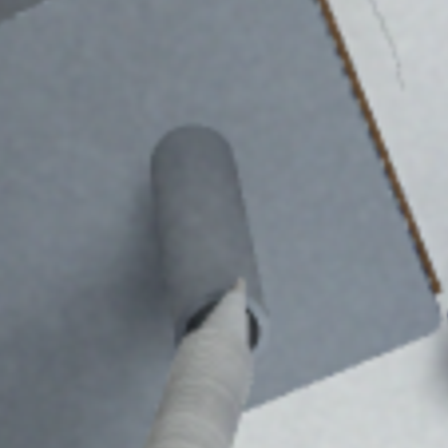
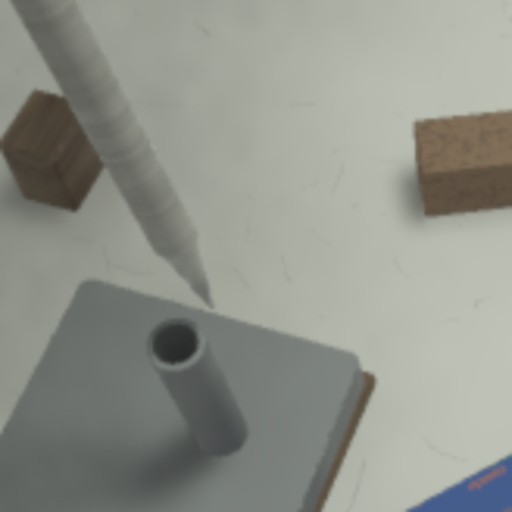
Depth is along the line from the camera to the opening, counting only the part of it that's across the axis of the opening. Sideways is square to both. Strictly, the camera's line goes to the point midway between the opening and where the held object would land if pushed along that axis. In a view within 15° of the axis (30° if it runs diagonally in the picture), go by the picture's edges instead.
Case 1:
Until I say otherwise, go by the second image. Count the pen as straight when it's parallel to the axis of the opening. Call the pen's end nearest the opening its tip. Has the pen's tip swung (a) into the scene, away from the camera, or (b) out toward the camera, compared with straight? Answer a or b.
b
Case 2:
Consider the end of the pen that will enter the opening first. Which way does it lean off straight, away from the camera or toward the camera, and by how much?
Toward the camera, 14°
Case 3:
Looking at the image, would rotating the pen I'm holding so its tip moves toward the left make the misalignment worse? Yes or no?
No
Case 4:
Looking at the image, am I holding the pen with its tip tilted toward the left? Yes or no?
No
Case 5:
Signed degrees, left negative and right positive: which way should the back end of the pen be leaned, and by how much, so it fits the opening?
+3°
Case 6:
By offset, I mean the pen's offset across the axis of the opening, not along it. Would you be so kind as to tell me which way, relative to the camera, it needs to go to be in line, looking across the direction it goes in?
Toward the camera
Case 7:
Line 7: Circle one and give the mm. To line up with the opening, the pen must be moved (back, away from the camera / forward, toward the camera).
Forward, toward the camera, 2.0 mm
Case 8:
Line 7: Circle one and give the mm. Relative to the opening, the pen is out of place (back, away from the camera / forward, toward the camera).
Back, away from the camera, 2.0 mm
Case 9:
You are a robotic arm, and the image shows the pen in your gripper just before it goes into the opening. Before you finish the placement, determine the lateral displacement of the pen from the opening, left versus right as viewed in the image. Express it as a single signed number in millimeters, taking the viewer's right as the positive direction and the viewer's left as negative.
+10.9 mm
